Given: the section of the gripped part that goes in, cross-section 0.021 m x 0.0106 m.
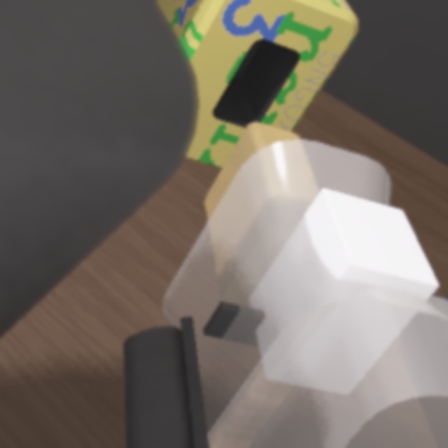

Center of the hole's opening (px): (255, 85)
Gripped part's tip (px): (250, 168)
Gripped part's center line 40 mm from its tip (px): (303, 370)
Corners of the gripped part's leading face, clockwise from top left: (250, 120), (300, 135), (251, 213), (203, 201)
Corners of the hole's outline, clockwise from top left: (256, 35), (304, 53), (255, 131), (208, 116)
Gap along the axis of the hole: 0.0267 m
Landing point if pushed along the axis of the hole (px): (224, 83)
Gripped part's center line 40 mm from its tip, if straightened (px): (313, 370)

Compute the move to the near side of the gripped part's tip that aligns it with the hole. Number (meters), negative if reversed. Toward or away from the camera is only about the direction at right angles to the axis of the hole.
-0.0031

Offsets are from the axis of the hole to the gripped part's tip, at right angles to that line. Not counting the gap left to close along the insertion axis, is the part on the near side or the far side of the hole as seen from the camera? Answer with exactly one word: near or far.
near

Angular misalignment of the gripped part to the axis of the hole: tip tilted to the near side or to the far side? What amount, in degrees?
Far side, 1°

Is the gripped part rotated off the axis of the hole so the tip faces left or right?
Right

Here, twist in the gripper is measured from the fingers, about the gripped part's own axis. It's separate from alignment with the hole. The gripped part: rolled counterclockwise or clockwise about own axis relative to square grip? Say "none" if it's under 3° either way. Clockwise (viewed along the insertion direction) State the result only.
Clockwise

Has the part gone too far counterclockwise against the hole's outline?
Yes
